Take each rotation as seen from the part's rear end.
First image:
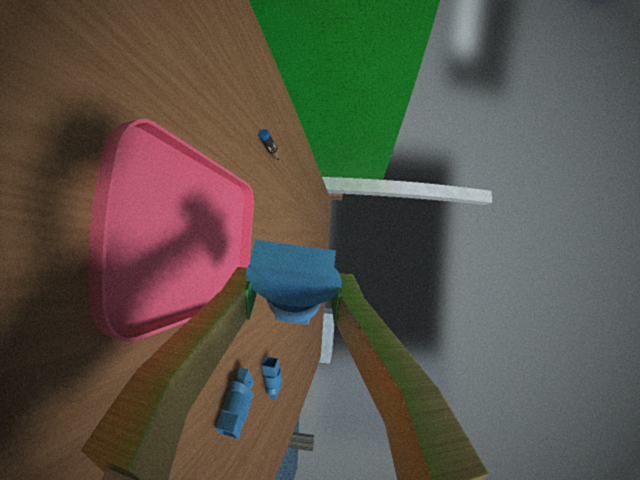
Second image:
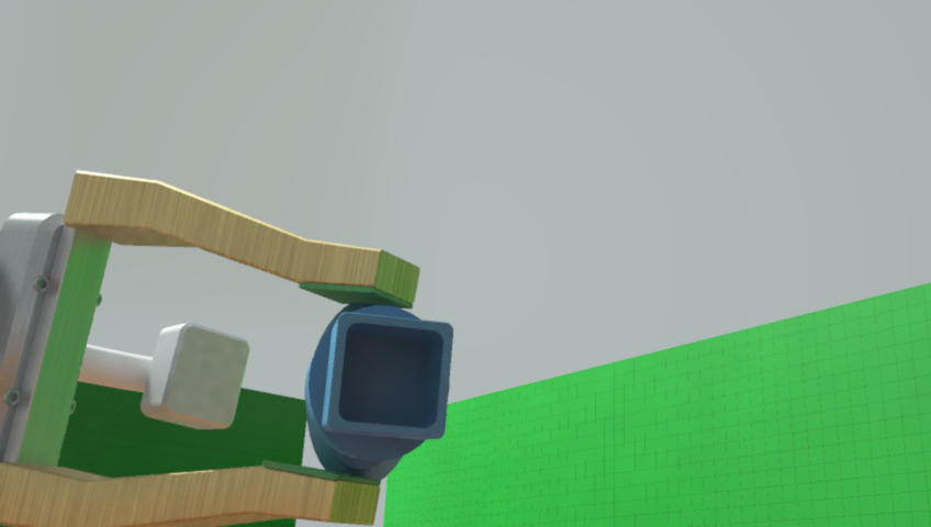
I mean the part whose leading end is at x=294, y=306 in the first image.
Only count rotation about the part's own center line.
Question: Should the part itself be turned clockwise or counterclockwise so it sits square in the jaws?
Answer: Counterclockwise
